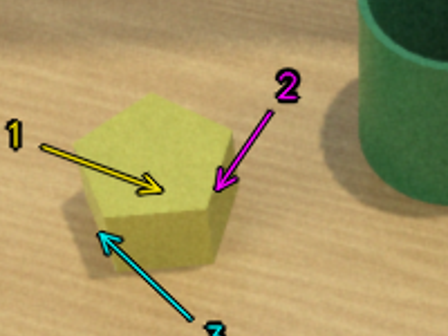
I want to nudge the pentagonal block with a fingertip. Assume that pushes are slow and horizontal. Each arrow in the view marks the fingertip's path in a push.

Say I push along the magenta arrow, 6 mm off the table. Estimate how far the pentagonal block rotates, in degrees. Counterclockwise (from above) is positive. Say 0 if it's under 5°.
-29
